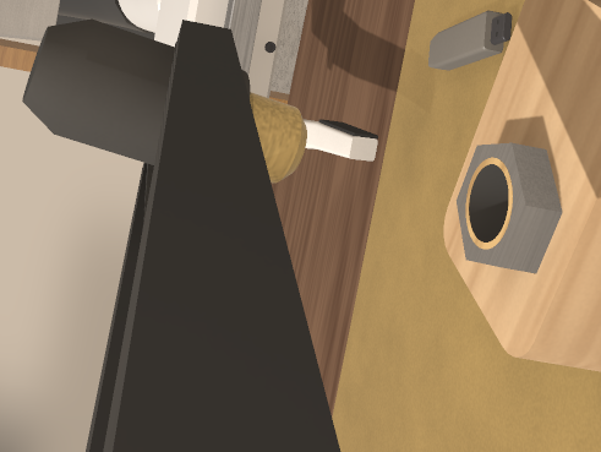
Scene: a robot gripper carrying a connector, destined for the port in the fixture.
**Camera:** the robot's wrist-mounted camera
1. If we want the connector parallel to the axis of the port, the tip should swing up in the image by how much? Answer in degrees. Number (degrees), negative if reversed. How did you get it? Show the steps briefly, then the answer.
Tip at [294, 148]
50 mm back along its center line: [38, 65]
If it were straight, that would be at [29, 98]
The difference has a component of 33.8 px up in the image
At about 5.6 px/mm, that's 33.8 / 5.6 = 6.0 mm
Its rear end leans asin(6.0 / 50) = 7° that way, so its tip points down in the image
Answer: +7
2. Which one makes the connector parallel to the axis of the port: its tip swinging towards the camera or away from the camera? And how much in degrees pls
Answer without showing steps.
towards, 6 deg
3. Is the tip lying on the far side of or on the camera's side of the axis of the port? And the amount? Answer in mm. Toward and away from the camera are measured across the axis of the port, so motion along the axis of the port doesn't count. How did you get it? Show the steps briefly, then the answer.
Tip at [294, 148], port at [488, 202]
Gap along the axis ≈ 42.6 mm
Pushed straight in, it lands at [508, 188]
Its miss has a component of 18.5 px towards the camera
Scale that way ≈ 2.66 px/mm
Offset = 18.5 / 2.66 = 7.0 mm
Answer: camera's side, 7.0 mm
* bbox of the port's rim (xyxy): [469, 164, 509, 242]
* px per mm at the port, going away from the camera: 2.6
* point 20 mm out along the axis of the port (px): [392, 185]
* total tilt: 9 deg
